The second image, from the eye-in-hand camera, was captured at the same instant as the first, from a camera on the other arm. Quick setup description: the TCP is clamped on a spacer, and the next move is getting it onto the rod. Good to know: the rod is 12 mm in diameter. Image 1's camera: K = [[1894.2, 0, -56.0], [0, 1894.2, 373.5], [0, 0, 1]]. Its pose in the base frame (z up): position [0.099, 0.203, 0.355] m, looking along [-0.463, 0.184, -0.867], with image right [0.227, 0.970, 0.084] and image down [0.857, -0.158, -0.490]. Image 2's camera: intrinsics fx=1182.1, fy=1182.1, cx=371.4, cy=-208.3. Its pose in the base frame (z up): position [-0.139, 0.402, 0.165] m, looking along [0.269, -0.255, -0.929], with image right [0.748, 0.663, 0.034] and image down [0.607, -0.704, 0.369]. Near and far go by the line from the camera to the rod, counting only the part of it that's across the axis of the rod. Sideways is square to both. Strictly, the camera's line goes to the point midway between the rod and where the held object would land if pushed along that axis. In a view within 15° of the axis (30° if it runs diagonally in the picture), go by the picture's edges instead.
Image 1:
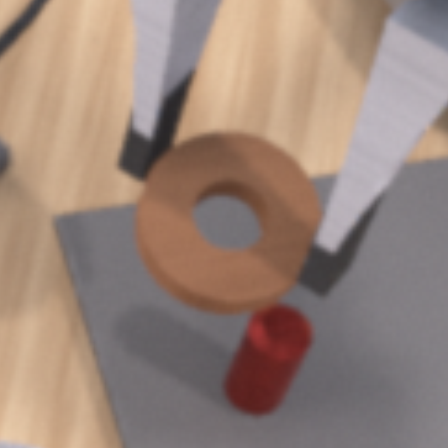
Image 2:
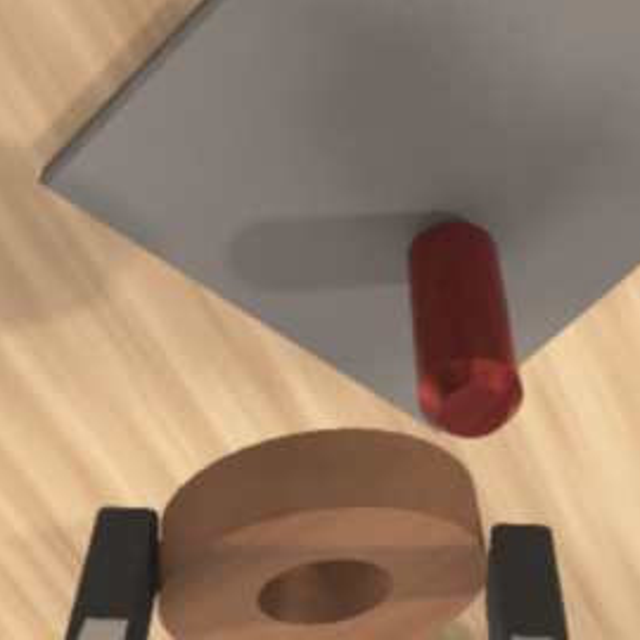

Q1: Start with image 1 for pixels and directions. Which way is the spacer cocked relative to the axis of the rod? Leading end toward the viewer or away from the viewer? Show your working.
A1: If it were straight, the spacer would be seen about 36° from end-on
It's seen about 24° from end-on
Its rear end leans 36 - 24 = 12° toward the viewer, so its leading end points away from the viewer
So: Away

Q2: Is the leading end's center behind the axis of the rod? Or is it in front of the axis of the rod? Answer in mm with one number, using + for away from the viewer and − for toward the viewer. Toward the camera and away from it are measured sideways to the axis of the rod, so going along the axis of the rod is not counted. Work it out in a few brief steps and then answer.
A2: Image 1: leading end at (223,230), rod at (283,324)
Image 2: leading end at (319,513), rod at (472,412)
Let g be the gap along the axis, d the offset away from image 1's camera, and s the offset to the right in image 1
s ≈ -16.3 mm
In image 1 it looks 10.8 mm out along the axis: 0.56 g + 0.83 d + 0.03 s = 10.8
In image 2 it looks 7.2 mm out along the axis: 0.76 g - 0.64 d - 0.05 s = 7.2
Solving: g = 12.7 mm, d = 5.1 mm
So: 5.1

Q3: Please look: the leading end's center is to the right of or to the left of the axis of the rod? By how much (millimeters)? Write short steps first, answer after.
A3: Leading end at (223,230), rod at (283,324)
Gap along the axis ≈ 12.7 mm
Pushed straight on, it lands at (208,269)
Its miss has a component of 90.7 px to the left
Scale that way ≈ 5.55 px/mm
Offset = 90.7 / 5.55 = 16.3 mm
So: Left, 16.3 mm
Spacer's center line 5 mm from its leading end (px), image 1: (228,219)
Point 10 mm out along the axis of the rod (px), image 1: (297,295)
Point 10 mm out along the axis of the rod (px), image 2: (483,495)
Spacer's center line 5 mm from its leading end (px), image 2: (323,567)
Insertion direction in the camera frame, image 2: [-0.03, -0.37, 0.93]
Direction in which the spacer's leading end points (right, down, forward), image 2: [-0.12, -0.55, 0.83]
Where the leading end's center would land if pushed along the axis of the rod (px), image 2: (320,406)

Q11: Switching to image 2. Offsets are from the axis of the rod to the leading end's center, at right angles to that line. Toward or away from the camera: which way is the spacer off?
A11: Toward the camera

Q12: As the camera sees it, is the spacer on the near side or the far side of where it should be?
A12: the near side
